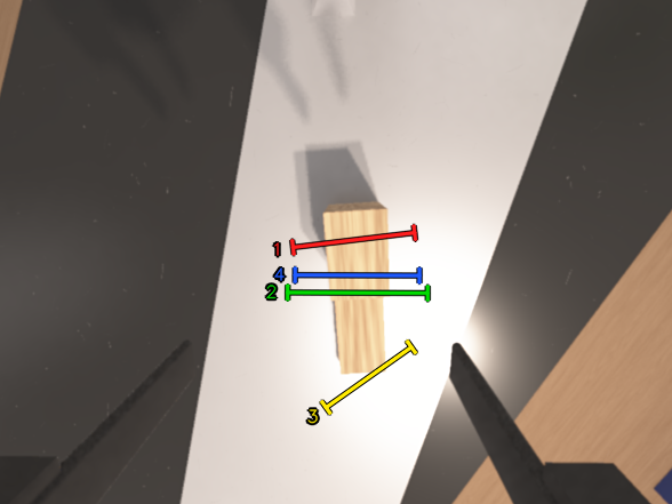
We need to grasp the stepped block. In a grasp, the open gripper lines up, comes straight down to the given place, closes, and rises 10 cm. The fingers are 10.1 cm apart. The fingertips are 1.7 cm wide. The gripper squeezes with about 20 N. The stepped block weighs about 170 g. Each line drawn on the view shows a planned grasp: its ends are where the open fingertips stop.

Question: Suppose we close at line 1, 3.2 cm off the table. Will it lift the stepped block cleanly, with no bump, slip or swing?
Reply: Yes
